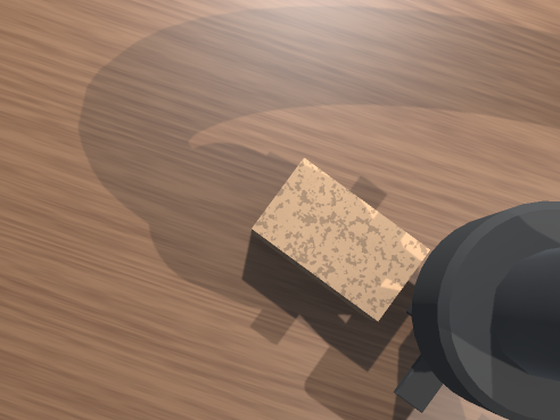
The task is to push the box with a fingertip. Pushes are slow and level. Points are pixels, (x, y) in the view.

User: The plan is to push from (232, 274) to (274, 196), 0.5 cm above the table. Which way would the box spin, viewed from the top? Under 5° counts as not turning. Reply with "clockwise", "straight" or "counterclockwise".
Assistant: clockwise
